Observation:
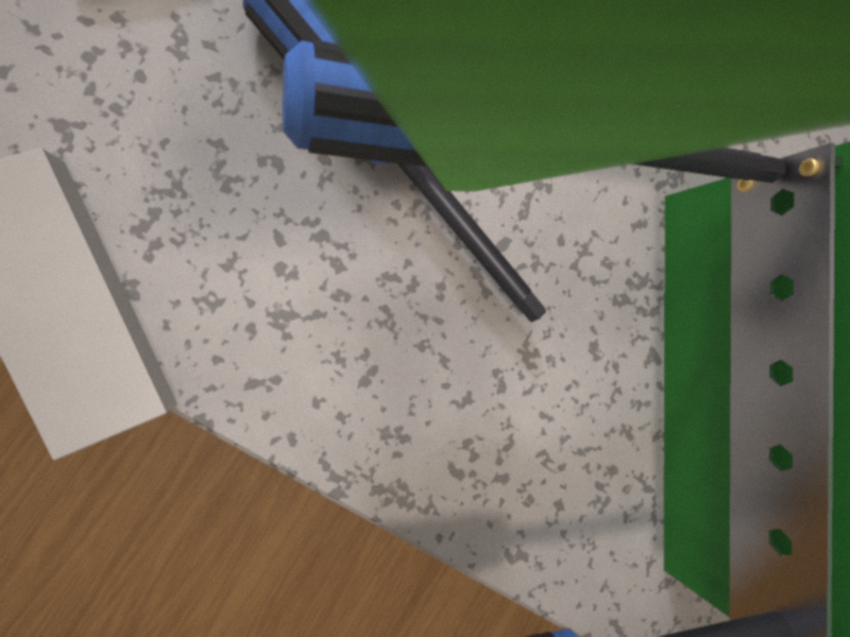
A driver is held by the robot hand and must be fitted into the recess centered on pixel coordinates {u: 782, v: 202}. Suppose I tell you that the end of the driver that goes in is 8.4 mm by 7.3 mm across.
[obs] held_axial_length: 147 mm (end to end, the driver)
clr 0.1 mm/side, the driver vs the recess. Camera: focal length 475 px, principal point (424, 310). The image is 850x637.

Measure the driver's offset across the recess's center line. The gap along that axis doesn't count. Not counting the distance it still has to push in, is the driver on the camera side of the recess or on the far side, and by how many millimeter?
On the far side, 4.3 mm.
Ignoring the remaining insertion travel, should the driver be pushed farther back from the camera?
No.
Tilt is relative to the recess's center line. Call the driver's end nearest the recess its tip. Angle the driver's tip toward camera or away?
toward
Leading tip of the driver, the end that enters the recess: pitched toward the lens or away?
Away
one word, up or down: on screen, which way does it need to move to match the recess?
down
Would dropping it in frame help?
Yes
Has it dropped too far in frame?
No
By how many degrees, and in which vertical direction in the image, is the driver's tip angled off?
2.1° down
